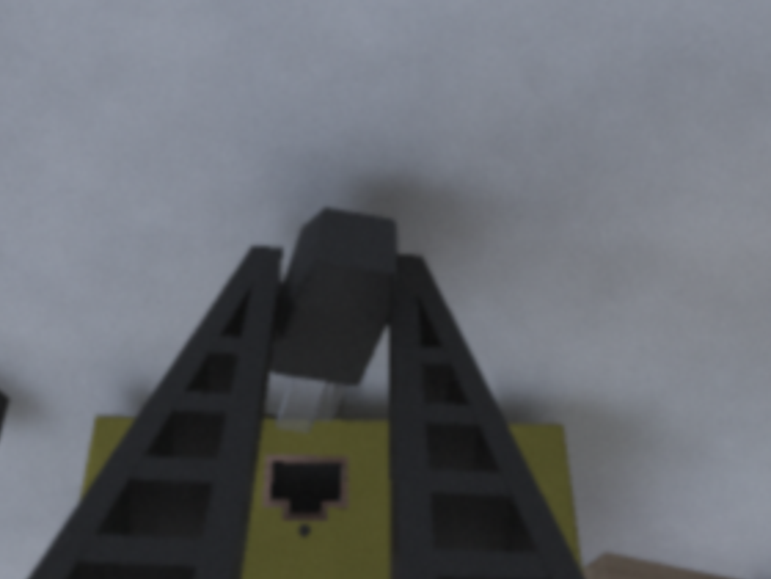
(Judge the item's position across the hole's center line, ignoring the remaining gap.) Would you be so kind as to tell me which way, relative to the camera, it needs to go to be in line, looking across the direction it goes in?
Toward the camera
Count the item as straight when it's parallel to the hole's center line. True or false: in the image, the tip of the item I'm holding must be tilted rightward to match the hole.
True
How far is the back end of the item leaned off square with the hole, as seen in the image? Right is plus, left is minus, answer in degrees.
11°
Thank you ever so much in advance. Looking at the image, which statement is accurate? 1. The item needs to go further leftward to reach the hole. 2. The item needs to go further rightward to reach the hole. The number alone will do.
2
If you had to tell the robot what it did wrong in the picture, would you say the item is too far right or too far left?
I'd say it's too far left.
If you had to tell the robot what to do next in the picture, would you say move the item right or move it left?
I'd say move it right.
